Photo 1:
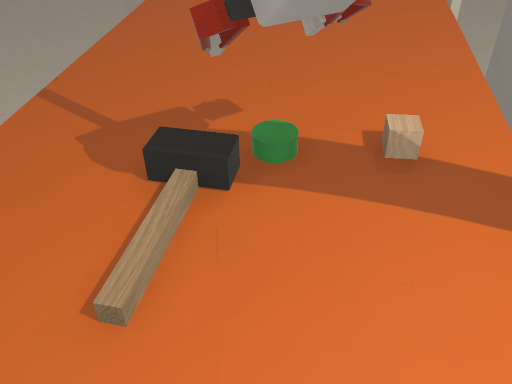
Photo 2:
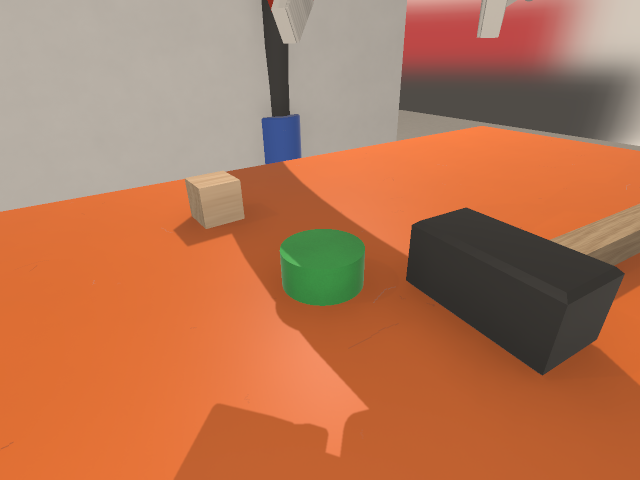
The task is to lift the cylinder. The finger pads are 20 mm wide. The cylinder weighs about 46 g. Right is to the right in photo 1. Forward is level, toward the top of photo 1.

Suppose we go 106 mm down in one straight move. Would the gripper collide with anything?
Yes.
